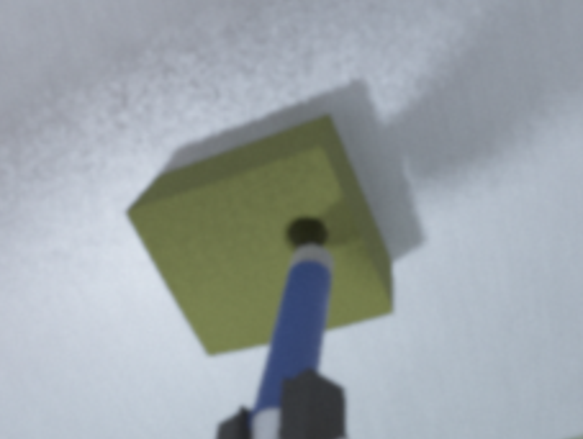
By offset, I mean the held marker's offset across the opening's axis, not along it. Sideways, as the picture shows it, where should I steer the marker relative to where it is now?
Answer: Further left
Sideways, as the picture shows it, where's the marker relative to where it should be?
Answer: Too far right
